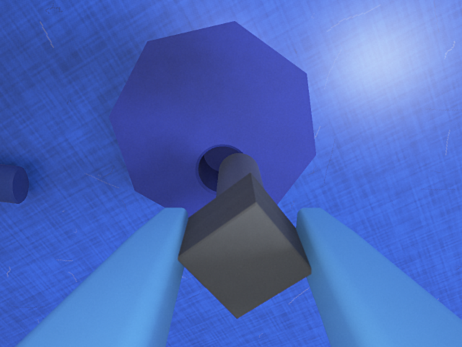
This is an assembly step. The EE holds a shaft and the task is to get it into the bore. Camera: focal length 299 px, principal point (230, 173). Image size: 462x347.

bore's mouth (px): (222, 171)
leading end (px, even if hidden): (238, 171)
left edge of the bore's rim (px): (198, 170)
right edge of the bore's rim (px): (247, 171)
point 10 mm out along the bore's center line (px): (222, 177)
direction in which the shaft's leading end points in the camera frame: [0.00, -0.34, 0.94]
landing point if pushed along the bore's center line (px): (238, 171)
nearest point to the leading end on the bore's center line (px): (222, 171)

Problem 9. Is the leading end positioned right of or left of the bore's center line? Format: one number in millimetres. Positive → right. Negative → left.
8

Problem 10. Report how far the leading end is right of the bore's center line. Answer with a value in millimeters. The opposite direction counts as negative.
8
